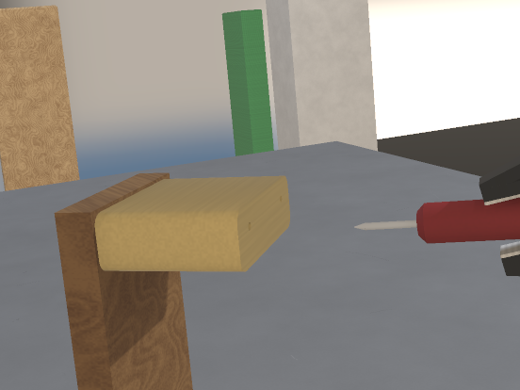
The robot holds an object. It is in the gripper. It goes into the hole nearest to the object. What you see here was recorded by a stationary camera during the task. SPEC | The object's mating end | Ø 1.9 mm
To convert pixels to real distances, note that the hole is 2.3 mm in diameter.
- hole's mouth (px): (249, 226)
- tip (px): (354, 227)
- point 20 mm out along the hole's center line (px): (319, 225)
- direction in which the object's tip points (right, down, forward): [-0.96, 0.08, 0.27]
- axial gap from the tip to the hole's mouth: 29 mm
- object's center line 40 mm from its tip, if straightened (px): (509, 225)
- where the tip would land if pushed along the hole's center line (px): (250, 228)
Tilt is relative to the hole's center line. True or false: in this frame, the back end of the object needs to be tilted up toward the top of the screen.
False
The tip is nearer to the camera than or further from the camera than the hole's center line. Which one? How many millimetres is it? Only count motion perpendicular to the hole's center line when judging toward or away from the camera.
further, 1 mm
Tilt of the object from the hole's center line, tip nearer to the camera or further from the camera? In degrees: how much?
further, 1°
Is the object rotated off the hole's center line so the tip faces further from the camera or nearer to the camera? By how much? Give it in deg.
further, 1°
